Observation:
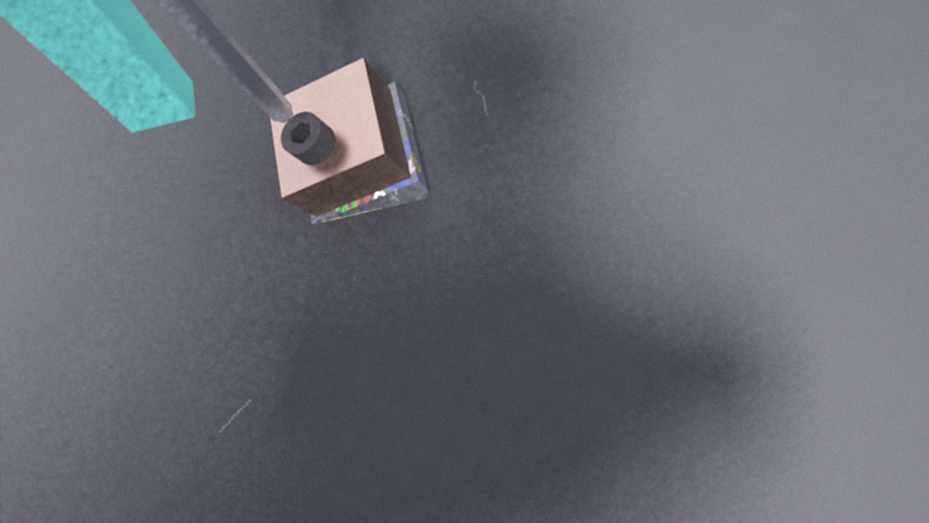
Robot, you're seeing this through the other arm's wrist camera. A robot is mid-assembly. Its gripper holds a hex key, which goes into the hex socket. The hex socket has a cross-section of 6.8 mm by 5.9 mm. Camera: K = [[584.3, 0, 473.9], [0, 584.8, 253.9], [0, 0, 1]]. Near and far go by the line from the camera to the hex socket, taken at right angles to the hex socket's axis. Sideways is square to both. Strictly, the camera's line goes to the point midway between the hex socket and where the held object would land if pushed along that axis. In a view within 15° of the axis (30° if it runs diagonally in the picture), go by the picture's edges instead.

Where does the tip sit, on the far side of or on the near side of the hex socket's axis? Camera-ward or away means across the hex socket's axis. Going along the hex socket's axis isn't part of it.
near side
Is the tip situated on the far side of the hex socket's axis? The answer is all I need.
no
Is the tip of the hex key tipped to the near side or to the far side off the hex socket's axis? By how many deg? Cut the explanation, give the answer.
8° to the far side
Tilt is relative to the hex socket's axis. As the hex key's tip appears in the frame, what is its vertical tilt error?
Tip tilted down
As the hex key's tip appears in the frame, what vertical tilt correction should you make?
Tip tilted up
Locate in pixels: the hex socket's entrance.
(300, 132)
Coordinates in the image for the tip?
(283, 113)
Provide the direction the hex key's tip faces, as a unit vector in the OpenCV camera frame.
[0.16, 0.28, 0.95]
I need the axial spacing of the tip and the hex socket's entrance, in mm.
12
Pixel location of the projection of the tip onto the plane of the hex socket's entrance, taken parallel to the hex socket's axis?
(310, 134)
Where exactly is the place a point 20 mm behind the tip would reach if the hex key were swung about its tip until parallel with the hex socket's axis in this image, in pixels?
(226, 69)
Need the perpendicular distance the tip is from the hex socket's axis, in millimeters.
4
